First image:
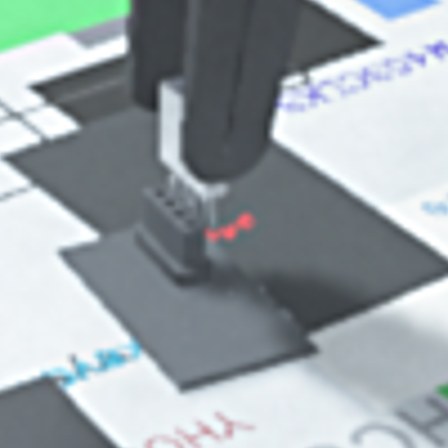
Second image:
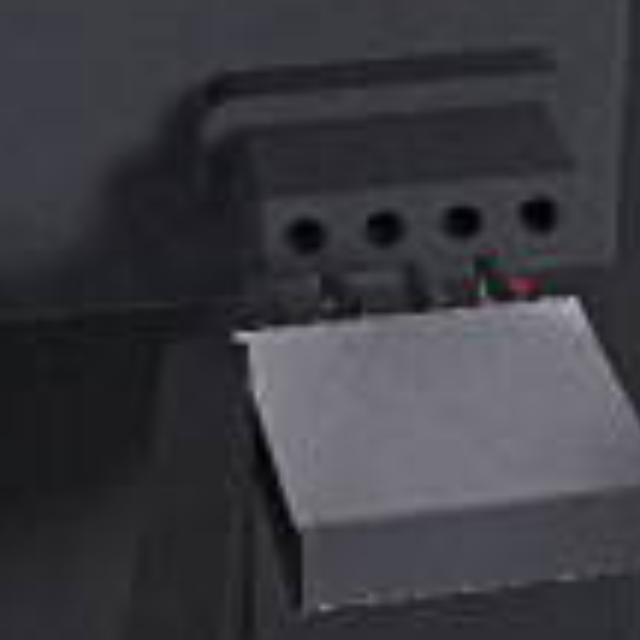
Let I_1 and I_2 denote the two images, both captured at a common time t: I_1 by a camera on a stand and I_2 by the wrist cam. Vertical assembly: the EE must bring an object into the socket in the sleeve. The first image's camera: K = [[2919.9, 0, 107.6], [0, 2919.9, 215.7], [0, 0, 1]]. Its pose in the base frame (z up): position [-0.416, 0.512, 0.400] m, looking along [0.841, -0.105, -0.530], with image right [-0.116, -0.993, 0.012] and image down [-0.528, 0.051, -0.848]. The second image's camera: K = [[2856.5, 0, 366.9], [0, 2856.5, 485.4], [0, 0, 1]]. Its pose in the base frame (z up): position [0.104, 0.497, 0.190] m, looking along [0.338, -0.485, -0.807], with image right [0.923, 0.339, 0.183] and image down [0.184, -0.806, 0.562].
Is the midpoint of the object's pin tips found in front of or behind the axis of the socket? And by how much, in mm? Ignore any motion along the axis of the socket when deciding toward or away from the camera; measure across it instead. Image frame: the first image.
1 mm in front

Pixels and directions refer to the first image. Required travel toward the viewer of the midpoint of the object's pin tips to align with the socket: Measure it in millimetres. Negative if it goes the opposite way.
-1
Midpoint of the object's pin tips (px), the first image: (192, 210)
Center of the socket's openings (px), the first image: (174, 207)
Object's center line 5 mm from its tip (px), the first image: (192, 192)
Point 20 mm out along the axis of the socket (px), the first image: (176, 135)
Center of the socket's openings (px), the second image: (421, 229)
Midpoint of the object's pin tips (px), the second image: (374, 277)
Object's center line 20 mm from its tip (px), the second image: (442, 447)
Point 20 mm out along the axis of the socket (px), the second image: (489, 396)
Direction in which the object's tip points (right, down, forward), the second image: [-0.20, -0.56, 0.80]
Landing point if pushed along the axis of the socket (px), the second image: (373, 275)
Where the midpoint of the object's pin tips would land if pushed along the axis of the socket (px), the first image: (192, 211)
